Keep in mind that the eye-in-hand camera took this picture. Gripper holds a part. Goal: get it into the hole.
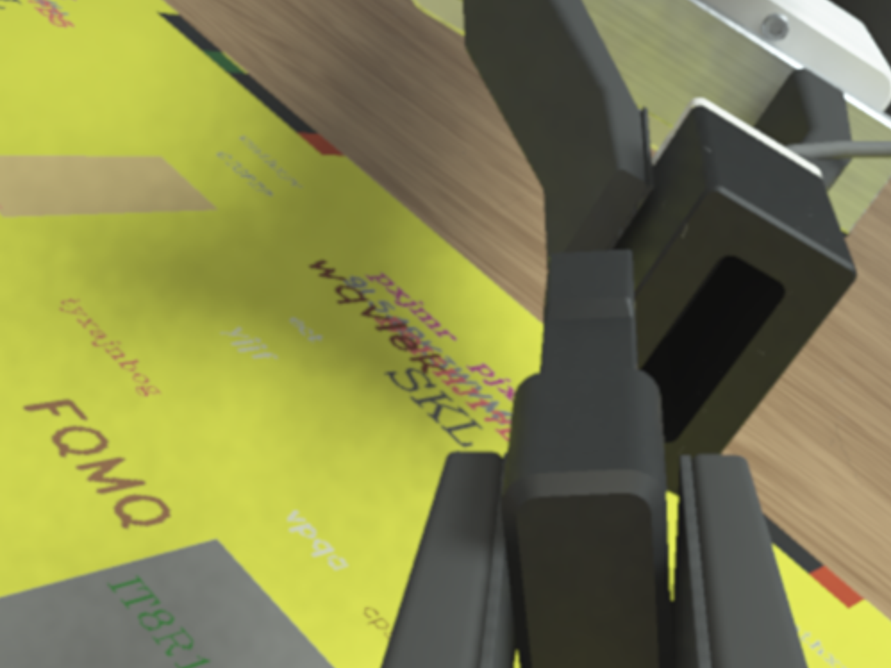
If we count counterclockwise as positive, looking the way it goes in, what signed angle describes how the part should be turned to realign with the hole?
-34.8°
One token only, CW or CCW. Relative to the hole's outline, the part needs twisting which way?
CW
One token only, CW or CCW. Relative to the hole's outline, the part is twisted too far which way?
CCW
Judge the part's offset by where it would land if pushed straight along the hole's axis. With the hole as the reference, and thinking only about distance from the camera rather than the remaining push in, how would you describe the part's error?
Closer to the camera than the target
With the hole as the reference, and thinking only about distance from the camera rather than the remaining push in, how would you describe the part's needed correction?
Further from the camera
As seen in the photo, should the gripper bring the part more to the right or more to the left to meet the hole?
It should bring it more to the right.
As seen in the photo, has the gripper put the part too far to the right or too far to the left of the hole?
It has put it too far to the left.
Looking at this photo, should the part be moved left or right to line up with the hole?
It should be moved right.
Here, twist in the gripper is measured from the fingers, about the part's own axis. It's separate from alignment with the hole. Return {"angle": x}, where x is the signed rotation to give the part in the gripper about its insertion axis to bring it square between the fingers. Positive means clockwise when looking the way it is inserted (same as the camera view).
{"angle": 4.2}
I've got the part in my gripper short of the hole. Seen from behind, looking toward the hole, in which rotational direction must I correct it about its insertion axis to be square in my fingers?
Clockwise
